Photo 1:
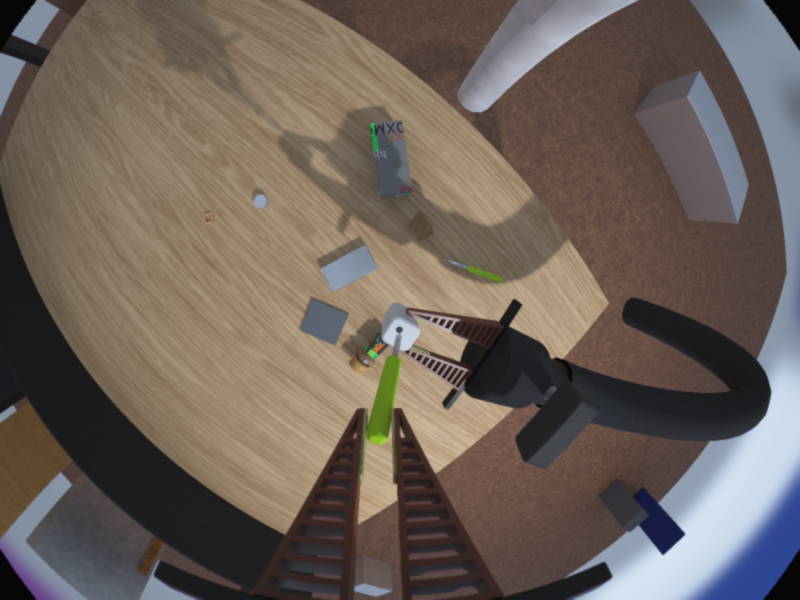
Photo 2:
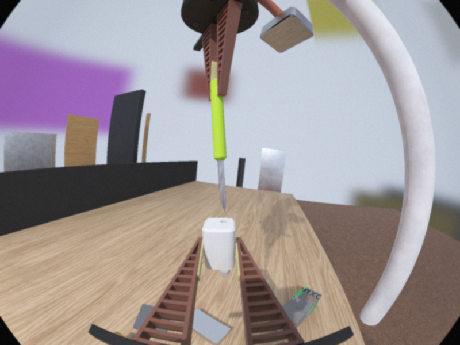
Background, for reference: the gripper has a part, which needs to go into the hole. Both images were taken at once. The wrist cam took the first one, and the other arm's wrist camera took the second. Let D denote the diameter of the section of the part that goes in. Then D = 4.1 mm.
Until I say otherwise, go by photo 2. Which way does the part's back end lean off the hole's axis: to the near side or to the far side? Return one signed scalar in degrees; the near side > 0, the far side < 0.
-7
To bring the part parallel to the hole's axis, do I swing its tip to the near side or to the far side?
far side
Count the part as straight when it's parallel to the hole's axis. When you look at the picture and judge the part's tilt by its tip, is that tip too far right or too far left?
The tip is too far right.
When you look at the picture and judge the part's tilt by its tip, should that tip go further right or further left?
The tip should go further left.
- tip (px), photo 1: [399, 333]
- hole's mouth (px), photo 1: [399, 329]
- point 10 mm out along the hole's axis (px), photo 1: [400, 336]
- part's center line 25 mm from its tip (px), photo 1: [395, 351]
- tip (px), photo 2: [224, 213]
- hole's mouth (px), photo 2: [223, 221]
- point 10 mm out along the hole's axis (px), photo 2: [223, 207]
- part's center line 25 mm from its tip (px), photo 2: [221, 176]
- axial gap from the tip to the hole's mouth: 6.1 mm
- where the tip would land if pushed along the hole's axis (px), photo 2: [224, 221]
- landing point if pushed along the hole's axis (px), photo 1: [399, 329]
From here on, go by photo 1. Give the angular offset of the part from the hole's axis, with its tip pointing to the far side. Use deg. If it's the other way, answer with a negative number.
1
